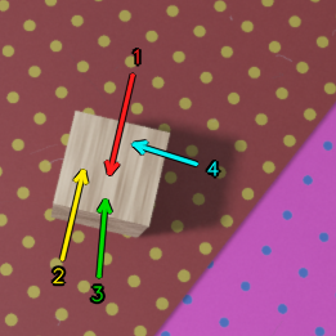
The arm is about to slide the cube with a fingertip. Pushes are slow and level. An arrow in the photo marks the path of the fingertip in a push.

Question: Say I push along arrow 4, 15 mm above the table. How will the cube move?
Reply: It slides, and turns counterclockwise by about 35° (seen from above).
